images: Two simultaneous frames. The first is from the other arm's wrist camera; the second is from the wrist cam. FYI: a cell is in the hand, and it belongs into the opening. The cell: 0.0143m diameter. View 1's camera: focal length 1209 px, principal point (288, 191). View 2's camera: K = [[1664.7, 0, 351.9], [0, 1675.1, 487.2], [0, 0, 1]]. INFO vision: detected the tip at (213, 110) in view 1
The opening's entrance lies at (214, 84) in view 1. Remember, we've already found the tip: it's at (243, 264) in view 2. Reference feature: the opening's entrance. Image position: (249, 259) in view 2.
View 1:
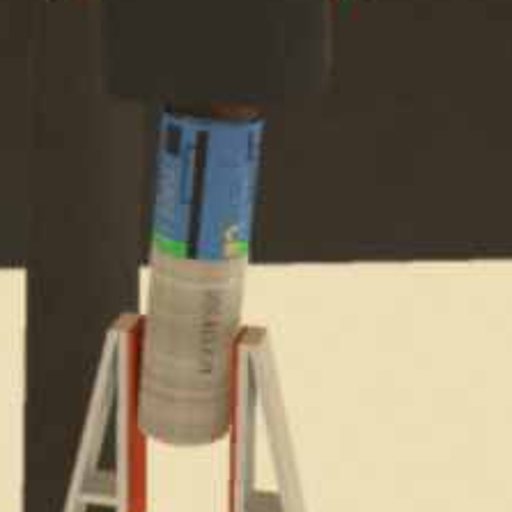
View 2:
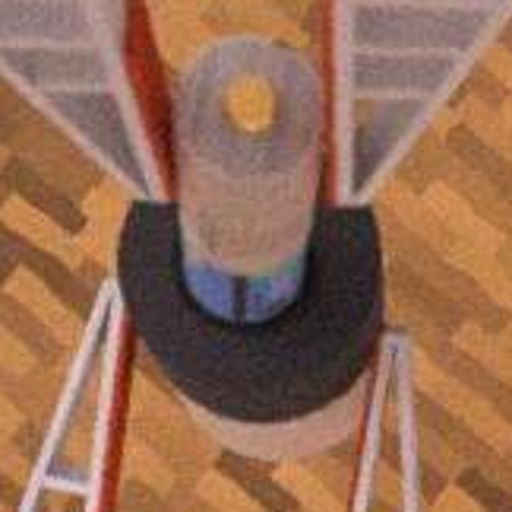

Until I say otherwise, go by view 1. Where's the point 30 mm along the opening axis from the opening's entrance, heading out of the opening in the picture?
(217, 282)

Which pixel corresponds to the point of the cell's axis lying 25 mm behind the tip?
(197, 274)

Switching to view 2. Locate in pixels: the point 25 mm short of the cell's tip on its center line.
(246, 196)

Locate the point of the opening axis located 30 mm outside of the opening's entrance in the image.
(221, 175)

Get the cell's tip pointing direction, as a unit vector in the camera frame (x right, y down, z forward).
[-0.08, 0.16, 0.98]

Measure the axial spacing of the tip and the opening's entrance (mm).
3.4

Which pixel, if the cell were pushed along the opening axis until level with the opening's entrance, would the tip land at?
(246, 273)

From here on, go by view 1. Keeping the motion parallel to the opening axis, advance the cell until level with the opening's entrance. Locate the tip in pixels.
(212, 86)

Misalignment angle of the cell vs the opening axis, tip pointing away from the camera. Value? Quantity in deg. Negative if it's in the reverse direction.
-2

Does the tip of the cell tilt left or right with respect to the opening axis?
right

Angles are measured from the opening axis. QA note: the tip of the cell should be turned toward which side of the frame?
Left

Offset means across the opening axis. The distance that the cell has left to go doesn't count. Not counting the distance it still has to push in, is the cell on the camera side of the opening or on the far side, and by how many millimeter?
On the camera side, 1.8 mm.

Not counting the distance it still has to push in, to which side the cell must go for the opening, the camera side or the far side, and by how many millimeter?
To the far side, 1.8 mm.
